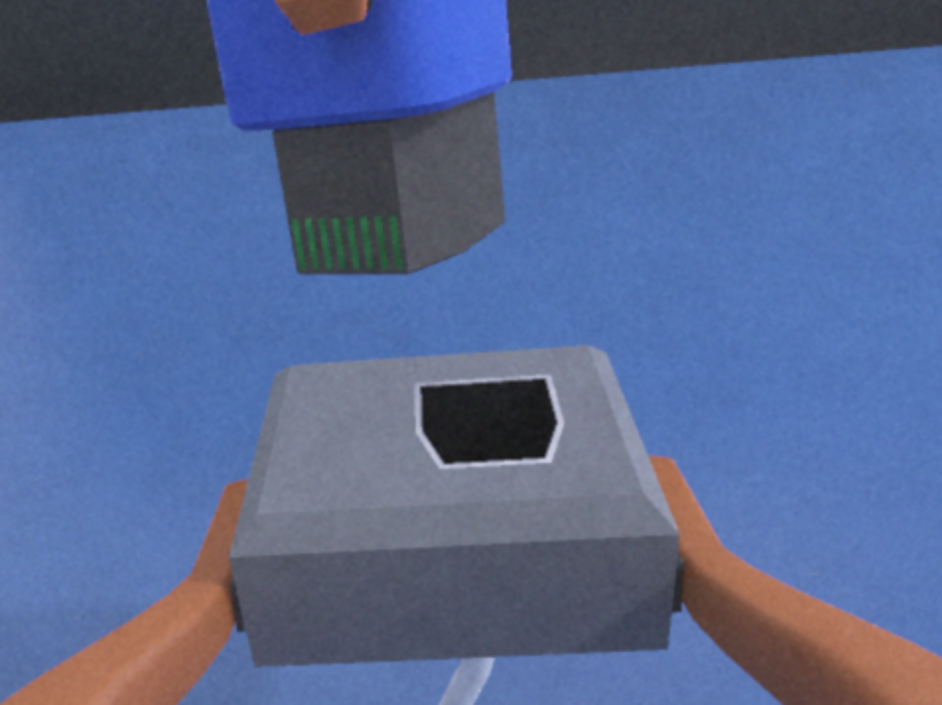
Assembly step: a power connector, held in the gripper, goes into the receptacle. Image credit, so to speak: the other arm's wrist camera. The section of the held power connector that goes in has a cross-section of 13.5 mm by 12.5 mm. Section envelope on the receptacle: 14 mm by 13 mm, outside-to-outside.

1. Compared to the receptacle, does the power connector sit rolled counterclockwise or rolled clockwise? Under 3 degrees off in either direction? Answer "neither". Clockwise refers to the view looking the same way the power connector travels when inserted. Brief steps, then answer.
Across its tip, its midline runs from (322,249) to (473,247)
Matched to the receptacle, that would run from (311,259) to (479,238)
So it's rolled about 25° clockwise
Answer: clockwise
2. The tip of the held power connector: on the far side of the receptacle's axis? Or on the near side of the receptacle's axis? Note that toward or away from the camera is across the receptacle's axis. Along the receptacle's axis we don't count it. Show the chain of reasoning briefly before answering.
Tip at (394,248), receptacle at (488,419)
Gap along the axis ≈ 22.9 mm
Pushed straight in, it lands at (416,494)
Its miss has a component of 70.8 px to the near side
Scale that way ≈ 6.41 px/mm
Offset = 70.8 / 6.41 = 11.0 mm
Answer: near side
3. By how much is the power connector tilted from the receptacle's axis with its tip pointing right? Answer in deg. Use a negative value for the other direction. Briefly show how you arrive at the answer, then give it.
Tip at (394,248)
10 mm back along its center line: (376,109)
If it were straight, that would be at (382,112)
The difference has a component of 7.7 px left
At about 14.46 px/mm, that's 7.7 / 14.46 = 0.5 mm
Its tail end leans asin(0.5 / 10) = 3° that way, so its tip points right
Answer: 3
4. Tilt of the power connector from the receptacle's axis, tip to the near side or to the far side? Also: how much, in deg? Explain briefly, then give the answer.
Tip at (394,248)
10 mm back along its center line: (376,109)
If it were straight, that would be at (382,112)
The difference has a component of 5.5 px to the far side
At about 3.67 px/mm, that's 5.5 / 3.67 = 1.5 mm
Its tail end leans asin(1.5 / 10) = 9° that way, so its tip points to the near side
Answer: near side, 9 degrees
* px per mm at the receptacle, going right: 10.4
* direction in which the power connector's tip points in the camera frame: [0.14, 0.93, 0.35]
